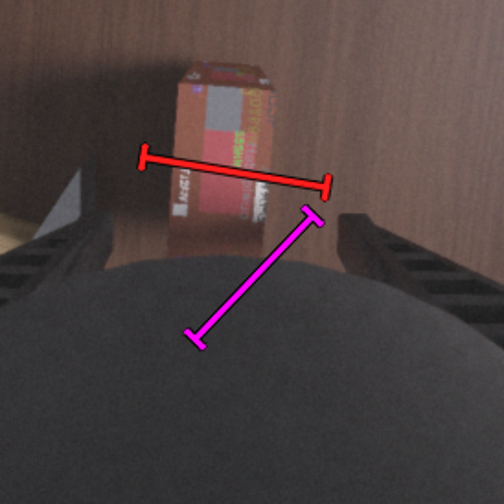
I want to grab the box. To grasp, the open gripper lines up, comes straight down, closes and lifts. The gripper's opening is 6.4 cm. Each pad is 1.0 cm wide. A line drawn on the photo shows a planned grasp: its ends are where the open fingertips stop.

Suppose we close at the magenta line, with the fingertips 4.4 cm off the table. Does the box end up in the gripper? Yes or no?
No
